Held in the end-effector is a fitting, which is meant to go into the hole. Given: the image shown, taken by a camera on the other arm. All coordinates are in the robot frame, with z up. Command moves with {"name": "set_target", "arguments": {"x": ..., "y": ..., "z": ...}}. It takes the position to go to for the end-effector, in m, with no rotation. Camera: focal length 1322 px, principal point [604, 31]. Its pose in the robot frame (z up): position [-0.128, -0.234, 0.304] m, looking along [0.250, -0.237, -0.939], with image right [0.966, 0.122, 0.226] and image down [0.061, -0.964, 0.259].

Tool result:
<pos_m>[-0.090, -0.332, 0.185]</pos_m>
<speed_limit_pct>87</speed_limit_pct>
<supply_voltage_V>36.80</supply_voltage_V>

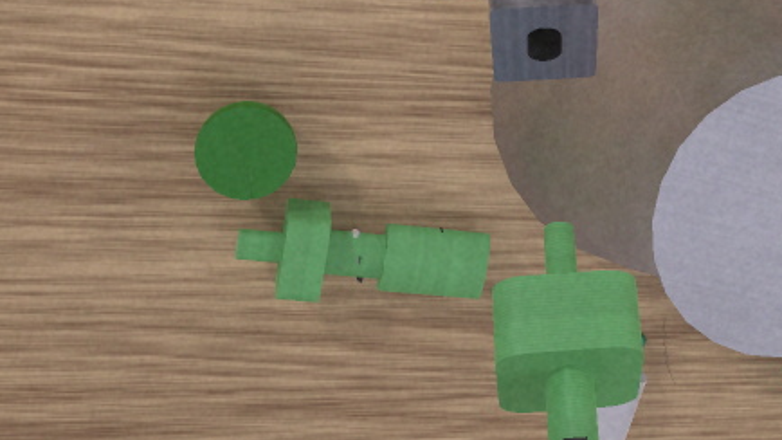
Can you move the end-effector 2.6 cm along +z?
{"name": "set_target", "arguments": {"x": -0.090, "y": -0.332, "z": 0.211}}
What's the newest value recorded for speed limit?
87%
